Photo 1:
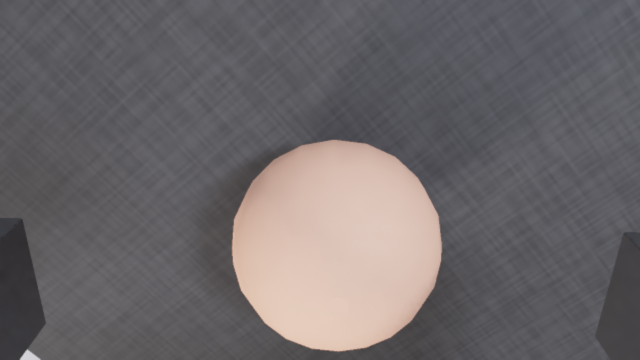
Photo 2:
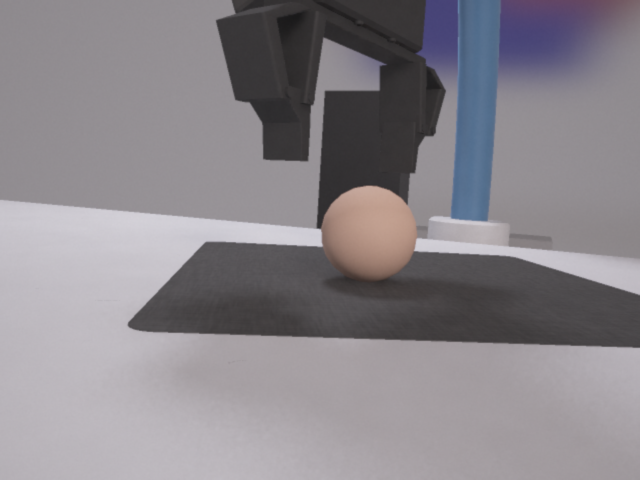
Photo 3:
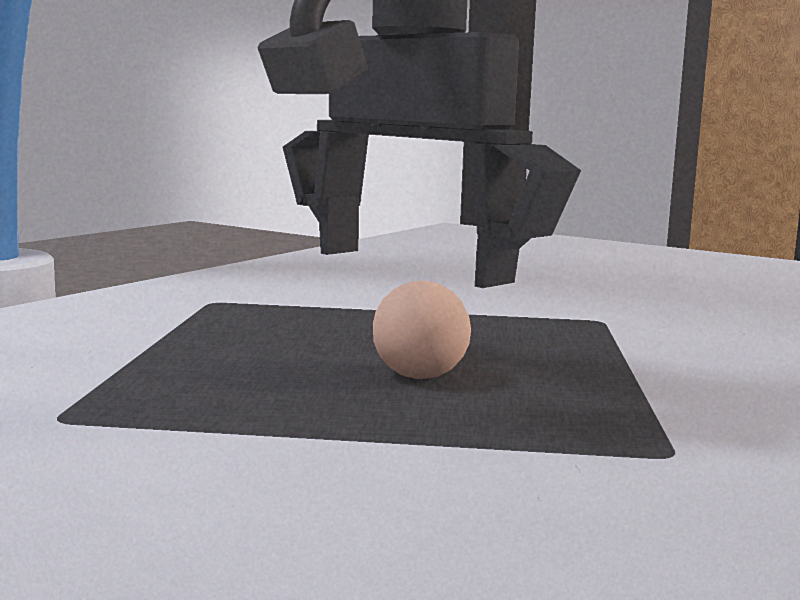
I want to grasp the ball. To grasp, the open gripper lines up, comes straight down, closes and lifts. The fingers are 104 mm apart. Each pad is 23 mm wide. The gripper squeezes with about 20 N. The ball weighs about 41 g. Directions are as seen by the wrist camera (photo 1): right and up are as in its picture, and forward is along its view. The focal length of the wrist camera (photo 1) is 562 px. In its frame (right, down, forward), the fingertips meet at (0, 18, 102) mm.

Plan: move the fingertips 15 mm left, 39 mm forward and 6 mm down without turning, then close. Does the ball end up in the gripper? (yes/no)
yes

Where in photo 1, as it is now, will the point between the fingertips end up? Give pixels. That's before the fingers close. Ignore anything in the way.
(260, 277)

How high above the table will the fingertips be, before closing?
27 mm

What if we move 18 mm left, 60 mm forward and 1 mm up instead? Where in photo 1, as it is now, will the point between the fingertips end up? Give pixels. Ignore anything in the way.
(257, 238)

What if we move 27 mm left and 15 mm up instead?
(171, 198)

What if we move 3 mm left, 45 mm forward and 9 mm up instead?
(310, 215)
